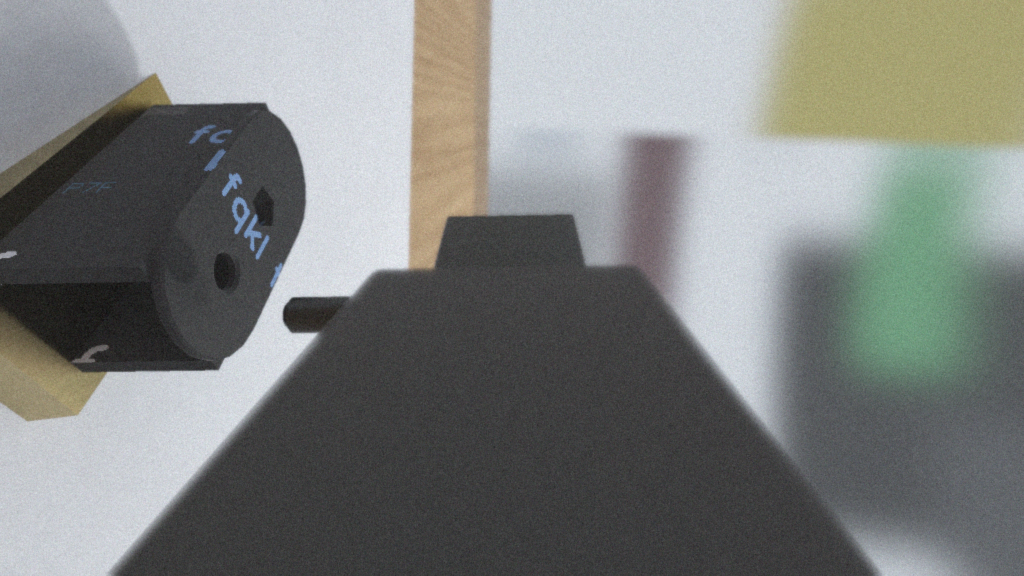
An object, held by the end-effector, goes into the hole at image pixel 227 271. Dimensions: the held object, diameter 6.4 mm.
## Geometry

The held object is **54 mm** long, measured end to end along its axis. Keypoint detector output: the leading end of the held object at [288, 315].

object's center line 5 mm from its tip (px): [316, 314]
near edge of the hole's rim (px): [216, 270]
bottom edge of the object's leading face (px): [288, 327]
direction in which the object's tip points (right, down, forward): [-1.00, 0.02, 0.01]
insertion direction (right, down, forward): [-1.00, 0.02, 0.01]
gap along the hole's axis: 11.4 mm
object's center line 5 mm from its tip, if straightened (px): [316, 314]
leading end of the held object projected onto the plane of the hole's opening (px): [223, 316]
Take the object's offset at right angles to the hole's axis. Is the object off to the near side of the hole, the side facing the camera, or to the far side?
near
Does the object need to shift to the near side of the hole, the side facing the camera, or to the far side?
far
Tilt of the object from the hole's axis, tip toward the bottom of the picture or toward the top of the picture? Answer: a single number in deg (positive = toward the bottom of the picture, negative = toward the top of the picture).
0
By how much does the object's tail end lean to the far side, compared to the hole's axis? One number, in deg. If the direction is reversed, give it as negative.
0
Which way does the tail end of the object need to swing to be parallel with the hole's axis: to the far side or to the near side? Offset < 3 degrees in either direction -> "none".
none
